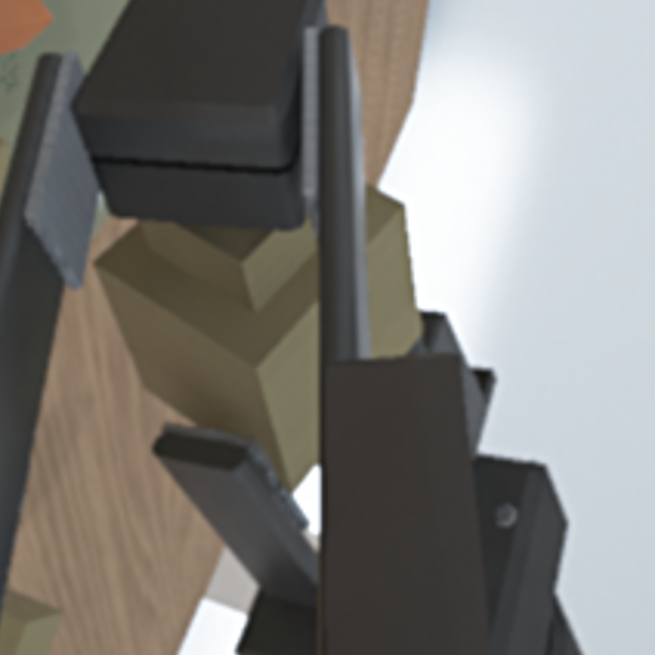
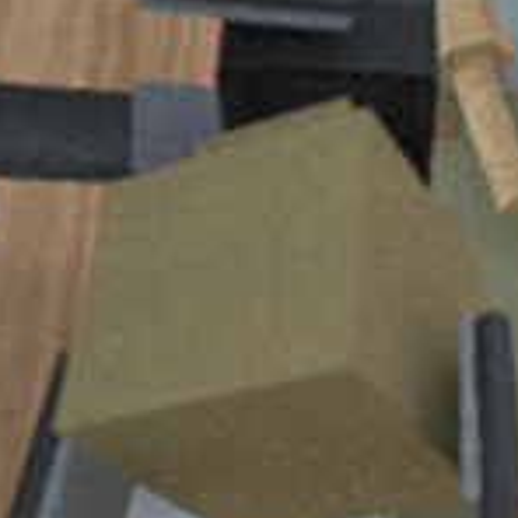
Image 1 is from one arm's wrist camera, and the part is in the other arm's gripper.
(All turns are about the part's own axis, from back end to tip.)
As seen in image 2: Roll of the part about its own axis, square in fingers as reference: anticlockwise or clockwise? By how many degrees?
17.3° anticlockwise
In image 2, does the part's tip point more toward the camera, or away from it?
away
